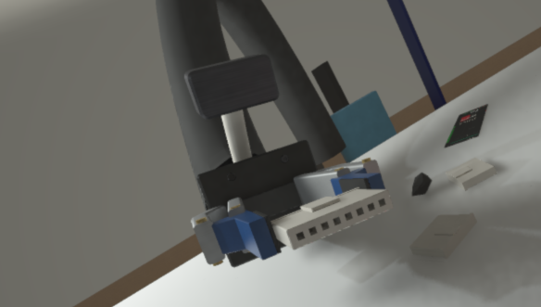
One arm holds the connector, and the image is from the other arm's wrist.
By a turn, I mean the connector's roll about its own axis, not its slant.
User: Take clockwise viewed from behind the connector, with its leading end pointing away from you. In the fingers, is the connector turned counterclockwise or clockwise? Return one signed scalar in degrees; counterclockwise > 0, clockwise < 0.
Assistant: 0
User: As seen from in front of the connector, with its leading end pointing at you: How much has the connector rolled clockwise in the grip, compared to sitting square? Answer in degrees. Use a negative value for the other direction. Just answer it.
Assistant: 0
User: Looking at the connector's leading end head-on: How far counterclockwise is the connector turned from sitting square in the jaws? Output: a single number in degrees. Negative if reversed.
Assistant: 0
